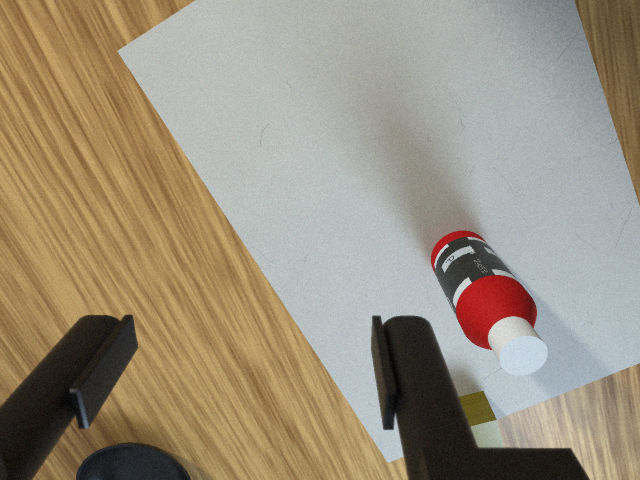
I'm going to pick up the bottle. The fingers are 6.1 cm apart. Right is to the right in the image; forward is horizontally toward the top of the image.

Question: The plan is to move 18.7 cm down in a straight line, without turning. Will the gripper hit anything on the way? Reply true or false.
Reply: false
